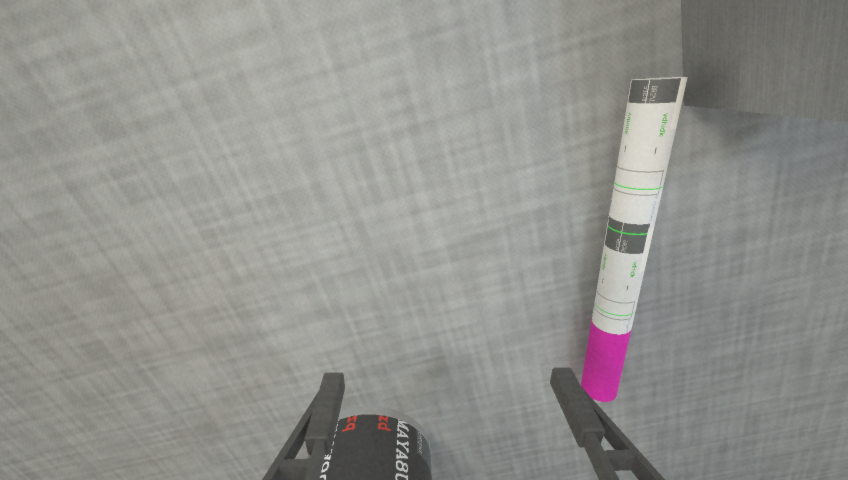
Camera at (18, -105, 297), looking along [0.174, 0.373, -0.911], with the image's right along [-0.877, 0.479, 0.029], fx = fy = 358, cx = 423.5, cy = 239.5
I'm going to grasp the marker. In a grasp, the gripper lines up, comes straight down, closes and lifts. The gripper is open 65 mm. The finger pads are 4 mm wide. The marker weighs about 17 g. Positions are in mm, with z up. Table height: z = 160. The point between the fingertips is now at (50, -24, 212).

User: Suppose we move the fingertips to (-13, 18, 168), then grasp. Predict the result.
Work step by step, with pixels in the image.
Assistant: Open fingertips: (537, 311) and (682, 308)
Their height above the table: 8 mm
Way in: clear.
The fingers overlap it by 8 mm from their tips.
Width at the pads: 15 mm
Once gripped, the pads press on it about 5° from head-on.
Weight: about 17 g
Center of mass: (622, 264), 23 mm horizontally from the middle of where it's gripped
The pads can hold that.
Answer: It's held firmly, and lifts cleanly.
